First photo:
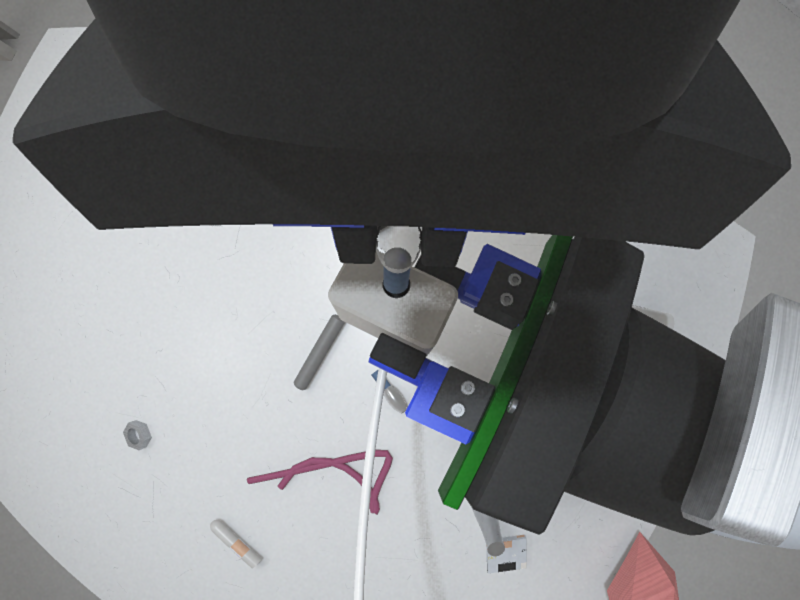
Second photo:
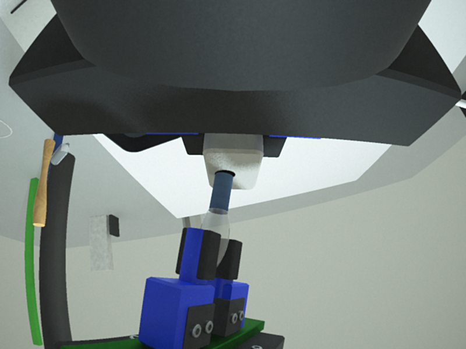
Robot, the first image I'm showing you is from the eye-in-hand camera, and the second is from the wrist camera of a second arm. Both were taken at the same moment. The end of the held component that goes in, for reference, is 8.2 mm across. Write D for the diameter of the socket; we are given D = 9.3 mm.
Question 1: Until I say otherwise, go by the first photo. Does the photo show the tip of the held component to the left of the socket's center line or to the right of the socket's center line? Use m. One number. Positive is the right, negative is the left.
-0.0002

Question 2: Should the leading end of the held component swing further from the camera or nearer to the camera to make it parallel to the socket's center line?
further

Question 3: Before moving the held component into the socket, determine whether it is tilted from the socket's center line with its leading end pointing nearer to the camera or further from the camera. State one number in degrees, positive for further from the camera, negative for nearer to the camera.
-7.2

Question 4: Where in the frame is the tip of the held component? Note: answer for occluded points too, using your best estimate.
(395, 282)

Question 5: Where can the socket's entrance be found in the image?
(396, 284)

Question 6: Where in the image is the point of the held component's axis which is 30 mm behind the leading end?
(399, 236)

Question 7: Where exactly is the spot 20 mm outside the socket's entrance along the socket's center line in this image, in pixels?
(397, 264)

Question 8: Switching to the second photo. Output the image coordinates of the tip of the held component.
(224, 176)

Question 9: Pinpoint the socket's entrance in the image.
(225, 174)

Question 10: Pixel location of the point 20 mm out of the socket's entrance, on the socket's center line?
(223, 218)

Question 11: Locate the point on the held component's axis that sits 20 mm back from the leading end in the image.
(216, 220)

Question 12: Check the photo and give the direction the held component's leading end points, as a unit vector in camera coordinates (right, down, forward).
[0.15, -0.92, 0.37]

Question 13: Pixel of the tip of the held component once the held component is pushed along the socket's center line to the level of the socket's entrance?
(224, 174)

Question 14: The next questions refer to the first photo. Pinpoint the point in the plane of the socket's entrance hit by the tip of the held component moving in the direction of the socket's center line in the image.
(395, 283)
